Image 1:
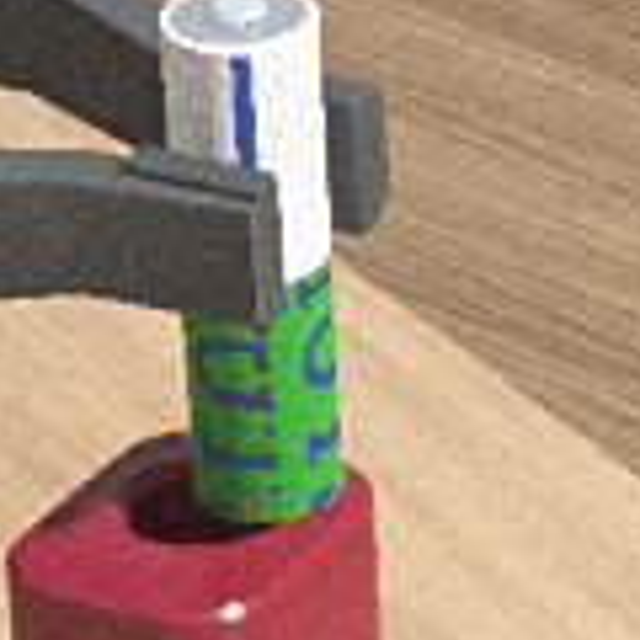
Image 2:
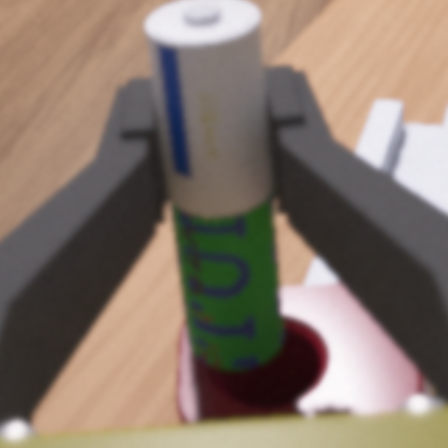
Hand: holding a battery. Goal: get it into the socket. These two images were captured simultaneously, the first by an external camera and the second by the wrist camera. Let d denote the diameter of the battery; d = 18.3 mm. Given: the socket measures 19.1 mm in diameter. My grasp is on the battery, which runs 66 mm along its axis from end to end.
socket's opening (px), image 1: [203, 500]
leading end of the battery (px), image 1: [268, 485]
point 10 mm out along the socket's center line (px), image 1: [198, 428]
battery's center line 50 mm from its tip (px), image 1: [245, 126]
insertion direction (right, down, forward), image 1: [0.03, 0.90, 0.44]
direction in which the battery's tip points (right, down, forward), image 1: [0.03, 0.87, 0.50]
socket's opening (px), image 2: [268, 358]
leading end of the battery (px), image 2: [235, 334]
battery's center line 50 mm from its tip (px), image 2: [210, 100]
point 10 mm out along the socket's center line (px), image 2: [261, 316]
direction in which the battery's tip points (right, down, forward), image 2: [0.11, 0.91, 0.40]
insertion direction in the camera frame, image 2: [0.16, 0.89, 0.42]
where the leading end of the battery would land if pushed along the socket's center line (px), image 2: [236, 336]
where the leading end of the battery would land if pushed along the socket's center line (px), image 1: [269, 489]

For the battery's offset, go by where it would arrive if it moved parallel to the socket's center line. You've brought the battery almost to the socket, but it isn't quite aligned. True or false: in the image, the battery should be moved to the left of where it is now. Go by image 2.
False

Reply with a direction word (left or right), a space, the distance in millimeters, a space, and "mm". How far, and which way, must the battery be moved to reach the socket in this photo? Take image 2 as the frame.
right 5.2 mm

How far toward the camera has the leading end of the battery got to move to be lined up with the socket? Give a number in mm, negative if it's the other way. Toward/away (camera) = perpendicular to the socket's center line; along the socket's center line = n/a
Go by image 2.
6.4

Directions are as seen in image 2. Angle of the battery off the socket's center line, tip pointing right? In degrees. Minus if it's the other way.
-3

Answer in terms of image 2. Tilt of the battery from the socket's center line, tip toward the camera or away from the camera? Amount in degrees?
toward, 1 degree

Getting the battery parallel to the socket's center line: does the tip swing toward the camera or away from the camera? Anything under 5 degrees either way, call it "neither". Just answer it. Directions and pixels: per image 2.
neither

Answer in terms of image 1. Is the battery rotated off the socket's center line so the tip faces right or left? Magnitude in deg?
0 degrees

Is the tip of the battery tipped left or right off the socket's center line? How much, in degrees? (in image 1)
0 degrees
